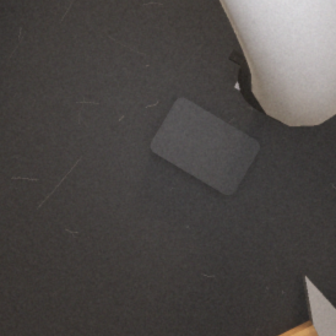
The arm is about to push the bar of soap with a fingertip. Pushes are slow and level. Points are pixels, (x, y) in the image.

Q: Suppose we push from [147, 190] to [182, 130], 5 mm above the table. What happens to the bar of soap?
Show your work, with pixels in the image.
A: In the image, it goes mostly up.
The center of mass is at [204, 146].
The push's line passes left of the center of mass.
Pushing up, left of the center of mass, turns it clockwise.
Answer: It slides, and turns clockwise by about 30° (seen from above).
